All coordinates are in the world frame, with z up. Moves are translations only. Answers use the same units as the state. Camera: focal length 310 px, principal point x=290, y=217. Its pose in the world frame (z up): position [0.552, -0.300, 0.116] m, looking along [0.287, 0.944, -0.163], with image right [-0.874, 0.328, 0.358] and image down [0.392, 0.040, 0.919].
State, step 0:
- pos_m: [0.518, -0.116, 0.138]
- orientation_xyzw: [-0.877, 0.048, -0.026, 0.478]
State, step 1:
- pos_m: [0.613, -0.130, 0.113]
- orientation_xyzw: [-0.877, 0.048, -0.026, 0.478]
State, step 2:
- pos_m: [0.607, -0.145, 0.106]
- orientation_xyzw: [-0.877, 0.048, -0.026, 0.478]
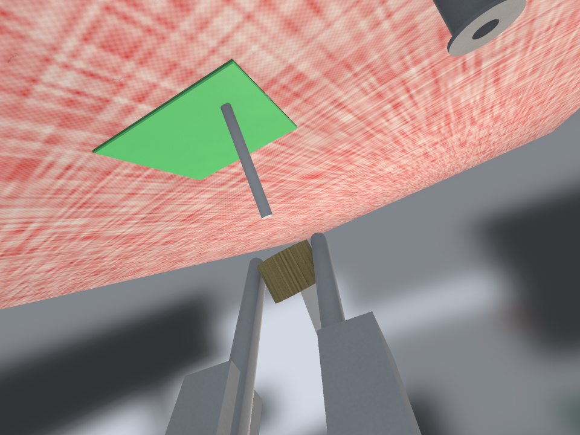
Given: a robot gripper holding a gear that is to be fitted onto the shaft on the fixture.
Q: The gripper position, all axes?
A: [0.607, -0.145, 0.106]

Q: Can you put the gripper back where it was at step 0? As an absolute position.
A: [0.518, -0.116, 0.138]
